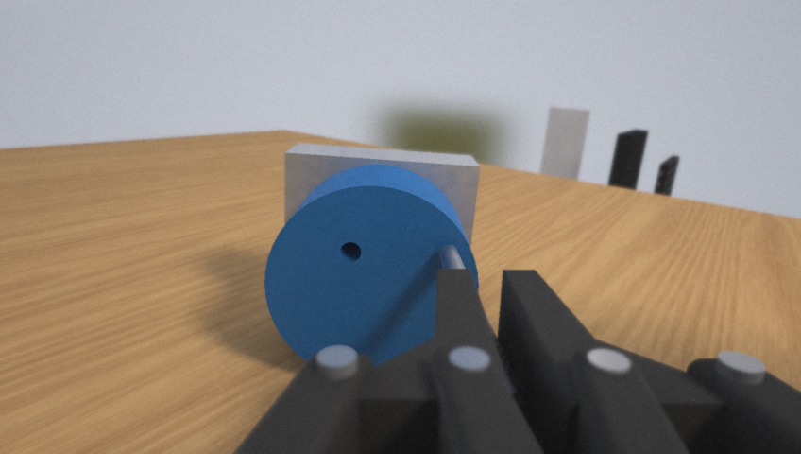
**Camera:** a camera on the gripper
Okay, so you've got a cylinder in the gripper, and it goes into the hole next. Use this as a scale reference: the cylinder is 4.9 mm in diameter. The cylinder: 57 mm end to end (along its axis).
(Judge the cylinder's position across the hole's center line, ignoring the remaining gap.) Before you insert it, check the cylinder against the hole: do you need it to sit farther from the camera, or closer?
Farther

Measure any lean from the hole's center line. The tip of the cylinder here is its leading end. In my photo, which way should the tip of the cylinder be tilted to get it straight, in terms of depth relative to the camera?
Away from the camera

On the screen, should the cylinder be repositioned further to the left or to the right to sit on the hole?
It should be repositioned further to the left.

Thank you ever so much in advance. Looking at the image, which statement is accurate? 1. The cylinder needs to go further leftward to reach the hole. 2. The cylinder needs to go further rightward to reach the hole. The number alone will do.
1

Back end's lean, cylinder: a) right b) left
a
